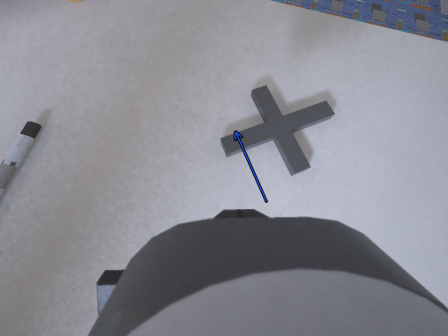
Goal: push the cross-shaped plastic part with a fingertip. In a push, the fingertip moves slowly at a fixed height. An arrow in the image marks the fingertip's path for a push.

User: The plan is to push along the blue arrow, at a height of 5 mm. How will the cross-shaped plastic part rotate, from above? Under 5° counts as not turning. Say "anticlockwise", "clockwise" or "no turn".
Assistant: clockwise
